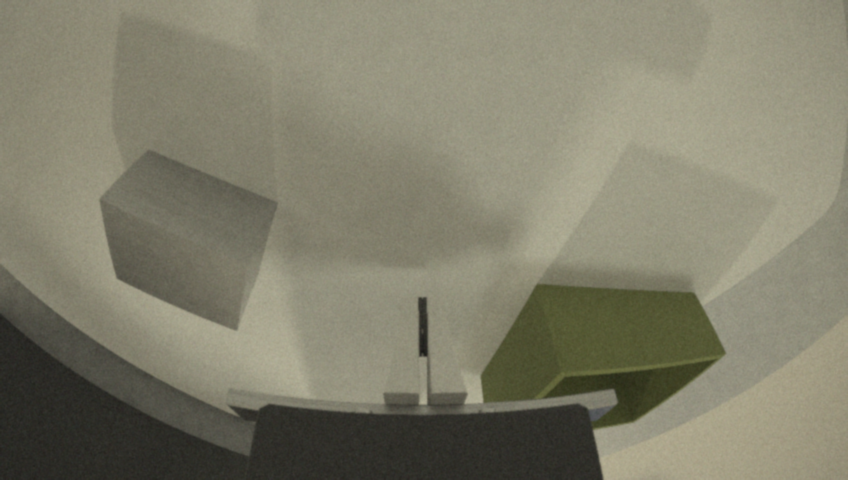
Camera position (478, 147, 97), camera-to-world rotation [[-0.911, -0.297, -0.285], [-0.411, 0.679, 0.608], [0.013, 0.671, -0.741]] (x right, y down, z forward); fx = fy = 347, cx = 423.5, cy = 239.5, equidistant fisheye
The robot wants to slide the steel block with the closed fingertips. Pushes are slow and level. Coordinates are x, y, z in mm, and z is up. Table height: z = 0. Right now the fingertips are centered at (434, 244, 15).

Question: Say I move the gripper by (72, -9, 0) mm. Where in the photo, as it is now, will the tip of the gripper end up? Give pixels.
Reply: (239, 228)

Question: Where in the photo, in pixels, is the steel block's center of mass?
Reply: (187, 242)

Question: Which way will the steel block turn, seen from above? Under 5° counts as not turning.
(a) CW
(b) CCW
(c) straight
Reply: b
